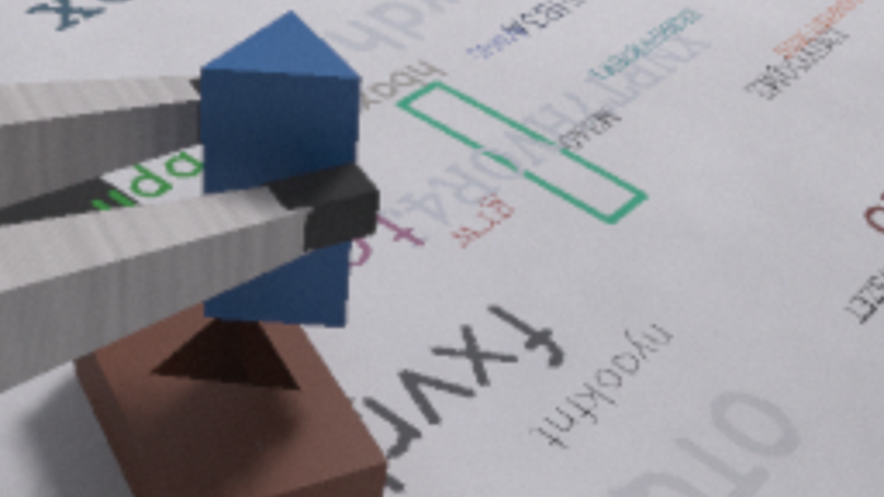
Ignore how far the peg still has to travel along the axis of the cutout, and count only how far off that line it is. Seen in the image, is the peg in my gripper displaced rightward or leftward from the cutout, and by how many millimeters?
Rightward, 8 mm
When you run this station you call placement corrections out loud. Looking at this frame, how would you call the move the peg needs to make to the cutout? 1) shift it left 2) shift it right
1
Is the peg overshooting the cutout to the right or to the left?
right
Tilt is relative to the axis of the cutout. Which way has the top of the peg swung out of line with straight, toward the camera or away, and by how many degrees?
Away from the camera, 3°
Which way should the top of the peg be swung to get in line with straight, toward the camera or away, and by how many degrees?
Toward the camera, 3°
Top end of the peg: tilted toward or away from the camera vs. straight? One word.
away
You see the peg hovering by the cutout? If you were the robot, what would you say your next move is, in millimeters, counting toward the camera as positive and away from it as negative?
+2 mm
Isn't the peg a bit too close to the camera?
No
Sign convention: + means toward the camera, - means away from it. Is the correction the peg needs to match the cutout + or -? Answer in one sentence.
The correction is +.
